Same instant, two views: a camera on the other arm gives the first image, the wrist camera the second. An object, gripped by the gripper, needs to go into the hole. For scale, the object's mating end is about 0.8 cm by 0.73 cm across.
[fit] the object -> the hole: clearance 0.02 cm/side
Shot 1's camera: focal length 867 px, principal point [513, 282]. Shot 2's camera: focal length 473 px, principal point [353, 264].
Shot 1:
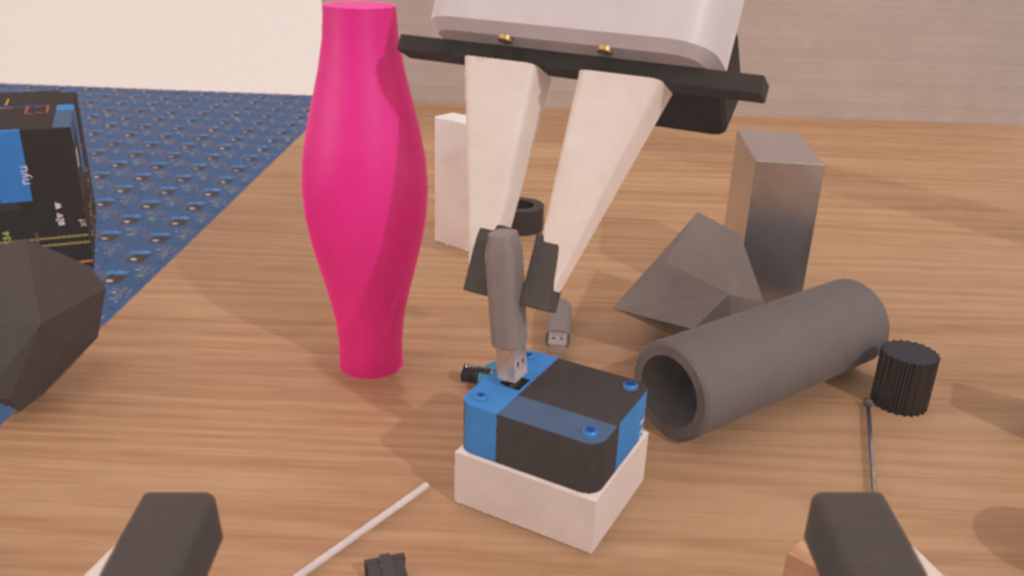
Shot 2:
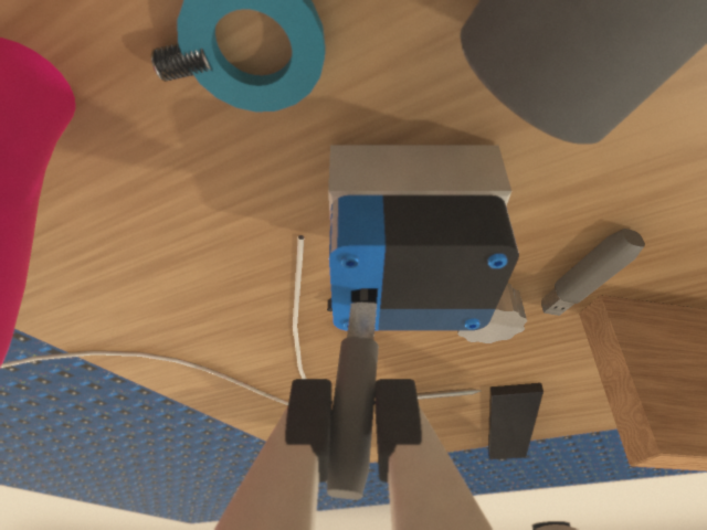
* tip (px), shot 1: [511, 376]
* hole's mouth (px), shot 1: [514, 382]
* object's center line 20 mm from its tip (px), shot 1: [508, 320]
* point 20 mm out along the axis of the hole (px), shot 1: [516, 328]
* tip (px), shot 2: [363, 309]
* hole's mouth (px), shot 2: [364, 296]
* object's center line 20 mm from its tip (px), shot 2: [357, 373]
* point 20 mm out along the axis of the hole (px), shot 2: [365, 360]
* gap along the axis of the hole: 3.1 mm
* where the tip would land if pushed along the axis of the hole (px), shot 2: [363, 300]
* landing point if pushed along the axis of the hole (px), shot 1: [511, 384]
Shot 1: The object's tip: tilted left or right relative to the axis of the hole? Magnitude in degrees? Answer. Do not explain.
5° right
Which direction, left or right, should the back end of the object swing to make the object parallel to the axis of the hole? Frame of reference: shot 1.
right
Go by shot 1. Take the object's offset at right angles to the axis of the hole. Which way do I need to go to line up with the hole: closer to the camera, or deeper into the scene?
Deeper into the scene.
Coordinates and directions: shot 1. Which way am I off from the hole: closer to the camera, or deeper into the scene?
Closer to the camera.
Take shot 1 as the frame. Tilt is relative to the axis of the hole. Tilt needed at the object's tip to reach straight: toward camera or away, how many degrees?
Away, 3°
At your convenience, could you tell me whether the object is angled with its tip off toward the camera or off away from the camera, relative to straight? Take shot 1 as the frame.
Toward
